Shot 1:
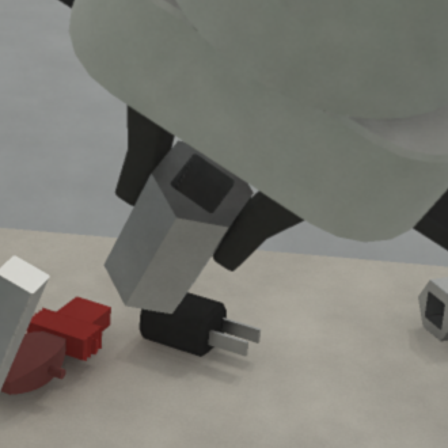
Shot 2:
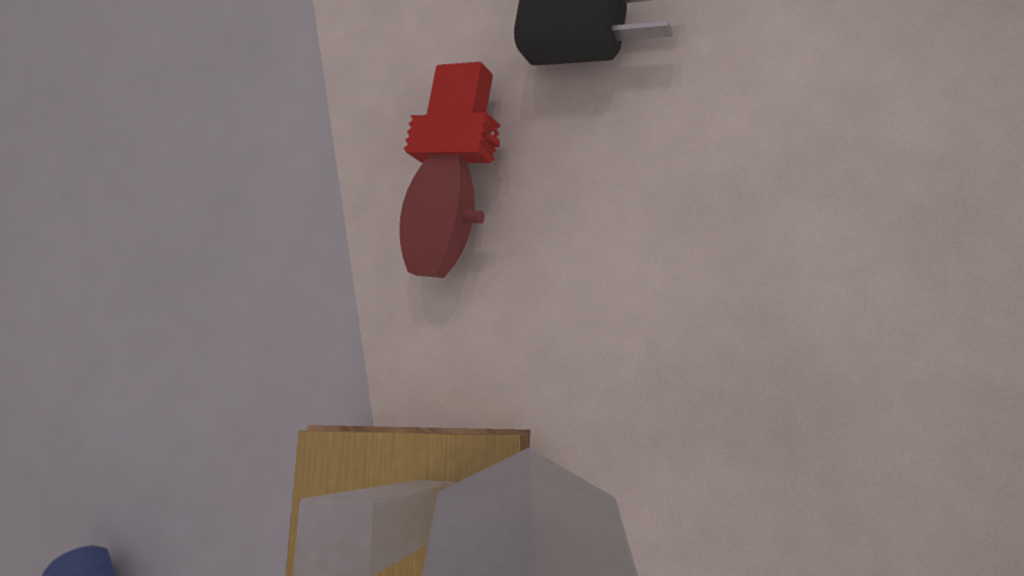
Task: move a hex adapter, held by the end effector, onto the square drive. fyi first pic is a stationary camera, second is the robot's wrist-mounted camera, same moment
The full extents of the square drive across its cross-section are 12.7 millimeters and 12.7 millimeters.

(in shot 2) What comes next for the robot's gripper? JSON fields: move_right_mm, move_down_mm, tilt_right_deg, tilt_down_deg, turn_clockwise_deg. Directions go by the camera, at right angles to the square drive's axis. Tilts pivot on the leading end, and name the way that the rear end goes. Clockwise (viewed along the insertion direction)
{"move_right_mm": -33.2, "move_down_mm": 2.5, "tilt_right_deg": -5, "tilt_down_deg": -26, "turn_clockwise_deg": -2}
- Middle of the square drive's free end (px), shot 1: (23, 274)
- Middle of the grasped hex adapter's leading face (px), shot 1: (149, 273)
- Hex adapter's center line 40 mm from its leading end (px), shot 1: (192, 200)
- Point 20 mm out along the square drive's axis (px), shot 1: (46, 219)
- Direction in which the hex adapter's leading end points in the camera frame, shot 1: [-0.26, 0.57, 0.78]
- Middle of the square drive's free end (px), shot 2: (333, 539)
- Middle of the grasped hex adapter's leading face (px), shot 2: (524, 539)
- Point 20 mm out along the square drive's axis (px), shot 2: (284, 555)
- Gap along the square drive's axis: 19 mm
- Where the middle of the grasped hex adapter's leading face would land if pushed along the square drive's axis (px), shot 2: (534, 525)
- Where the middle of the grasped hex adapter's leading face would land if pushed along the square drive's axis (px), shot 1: (124, 325)
